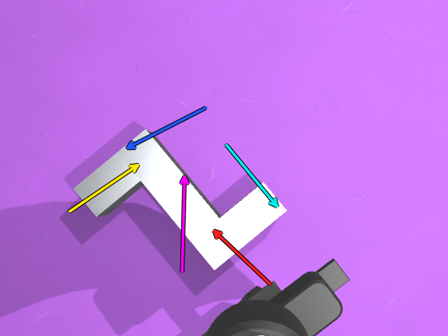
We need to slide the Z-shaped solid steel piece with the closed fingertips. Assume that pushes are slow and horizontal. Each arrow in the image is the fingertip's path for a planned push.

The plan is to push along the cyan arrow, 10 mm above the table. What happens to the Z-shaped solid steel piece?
It slides, and turns clockwise by about 15° (seen from above).
